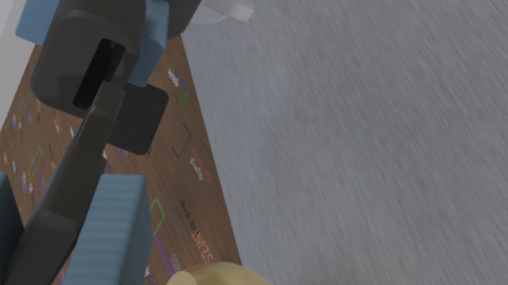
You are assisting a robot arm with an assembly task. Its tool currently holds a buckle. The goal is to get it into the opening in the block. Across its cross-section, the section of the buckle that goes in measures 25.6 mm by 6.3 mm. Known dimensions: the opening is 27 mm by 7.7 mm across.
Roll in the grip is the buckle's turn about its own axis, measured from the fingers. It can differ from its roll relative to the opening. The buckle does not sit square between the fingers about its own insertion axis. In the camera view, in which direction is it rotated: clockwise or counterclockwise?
Clockwise
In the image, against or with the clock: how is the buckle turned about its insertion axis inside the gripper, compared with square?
with the clock
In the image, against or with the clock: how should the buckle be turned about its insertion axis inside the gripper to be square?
against the clock
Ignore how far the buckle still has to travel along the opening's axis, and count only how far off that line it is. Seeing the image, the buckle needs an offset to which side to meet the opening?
The left
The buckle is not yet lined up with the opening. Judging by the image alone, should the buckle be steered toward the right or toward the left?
Toward the left
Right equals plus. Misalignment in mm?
2.2 mm
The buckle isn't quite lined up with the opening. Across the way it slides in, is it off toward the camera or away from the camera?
toward
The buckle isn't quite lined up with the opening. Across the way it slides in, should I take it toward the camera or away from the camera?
away
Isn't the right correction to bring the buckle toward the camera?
No
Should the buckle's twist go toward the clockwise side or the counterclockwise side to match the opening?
counterclockwise
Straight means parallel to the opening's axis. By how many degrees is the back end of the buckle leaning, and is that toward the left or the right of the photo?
6°, toward the left.
